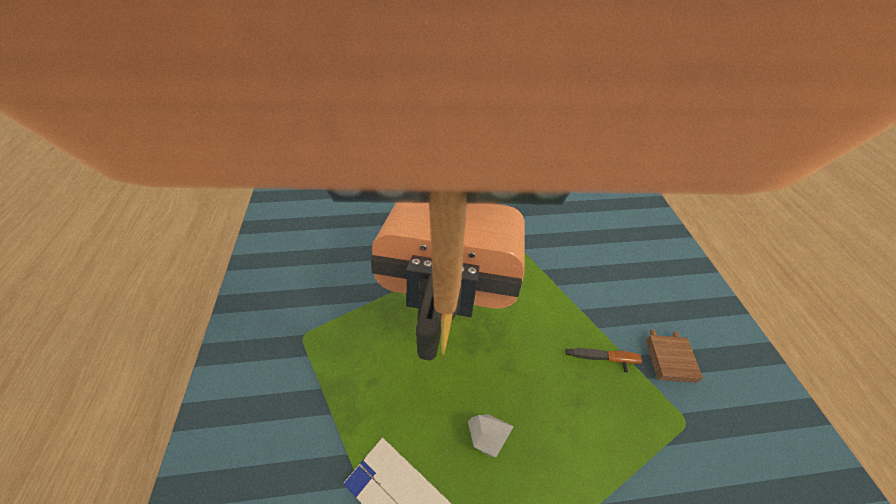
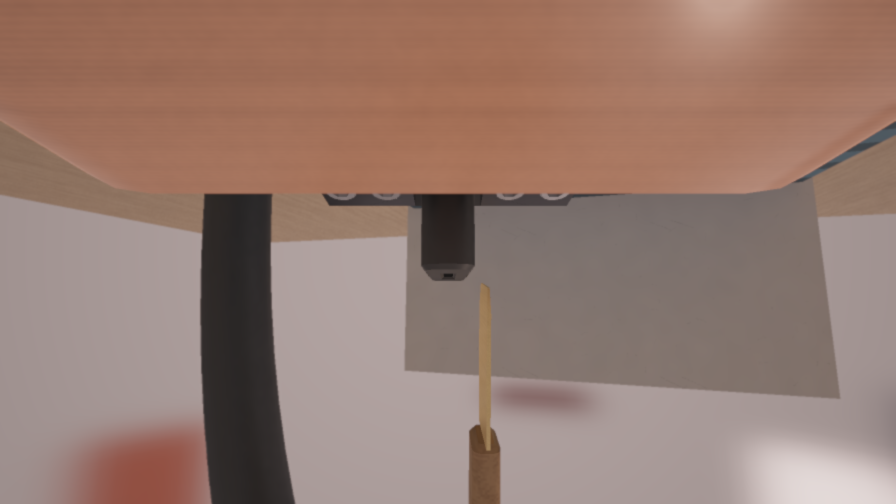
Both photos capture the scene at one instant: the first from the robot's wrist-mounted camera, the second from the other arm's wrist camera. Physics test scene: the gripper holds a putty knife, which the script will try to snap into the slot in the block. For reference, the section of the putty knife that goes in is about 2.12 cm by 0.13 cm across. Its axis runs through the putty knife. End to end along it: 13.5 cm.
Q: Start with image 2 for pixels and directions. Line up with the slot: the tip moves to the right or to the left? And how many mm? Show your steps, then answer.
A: Tip at (484, 285), slot at (448, 276)
Gap along the axis ≈ 1.3 mm
Pushed straight in, it lands at (484, 281)
Its miss has a component of 36.3 px to the right
Scale that way ≈ 3.35 px/mm
Offset = 36.3 / 3.35 = 10.8 mm
=> Left, 10.8 mm
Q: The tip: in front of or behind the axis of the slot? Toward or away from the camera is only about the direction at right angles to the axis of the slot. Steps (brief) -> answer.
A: Image 2: tip at (484, 285), slot at (448, 276)
Image 1: tip at (447, 338), slot at (433, 301)
Let g be the gap along the axis, d the offset away from image 2's camera, and s the offset to the right in image 2
s ≈ 10.8 mm
In image 2 it looks 2.8 mm out along the axis: 1.0 g + 0.07 d = 2.8
In image 1 it looks -19.6 mm out along the axis: 0.55 g - 0.83 d - 0.11 s = -19.6
Solving: g = 1.2 mm, d = 23.0 mm
=> Behind
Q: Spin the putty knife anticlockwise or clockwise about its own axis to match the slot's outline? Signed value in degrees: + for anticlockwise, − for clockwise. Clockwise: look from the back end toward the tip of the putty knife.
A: +1
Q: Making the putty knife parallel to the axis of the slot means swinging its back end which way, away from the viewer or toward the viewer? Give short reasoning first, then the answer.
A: Tip at (484, 285)
50 mm back along its center line: (484, 438)
If it were straight, that would be at (487, 446)
The difference has a component of 7.1 px away from the viewer
At about 1.17 px/mm, that's 7.1 / 1.17 = 6.1 mm
Its back end leans asin(6.1 / 50) = 7° that way, so its tip points toward the viewer
=> Toward
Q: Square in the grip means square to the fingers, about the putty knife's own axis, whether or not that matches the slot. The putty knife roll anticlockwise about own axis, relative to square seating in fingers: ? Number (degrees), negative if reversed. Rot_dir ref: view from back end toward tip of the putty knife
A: -11
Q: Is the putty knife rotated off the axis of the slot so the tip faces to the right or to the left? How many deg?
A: Right, 1°
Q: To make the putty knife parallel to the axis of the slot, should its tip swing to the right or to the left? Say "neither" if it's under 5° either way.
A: neither
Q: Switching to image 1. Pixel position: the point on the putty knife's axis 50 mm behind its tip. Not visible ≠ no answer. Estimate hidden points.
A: (447, 295)
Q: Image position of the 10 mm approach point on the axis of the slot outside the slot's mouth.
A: (433, 291)
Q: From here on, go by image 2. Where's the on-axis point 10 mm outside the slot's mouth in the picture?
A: (448, 314)
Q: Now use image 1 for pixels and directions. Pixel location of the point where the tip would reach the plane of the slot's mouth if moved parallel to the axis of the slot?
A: (447, 339)
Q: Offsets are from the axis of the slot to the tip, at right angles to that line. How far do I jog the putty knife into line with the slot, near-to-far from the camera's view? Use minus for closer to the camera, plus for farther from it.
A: +24.0 mm
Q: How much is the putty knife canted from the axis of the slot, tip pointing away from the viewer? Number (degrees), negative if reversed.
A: +7
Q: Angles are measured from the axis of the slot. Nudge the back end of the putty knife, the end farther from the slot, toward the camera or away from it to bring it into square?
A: Away from it
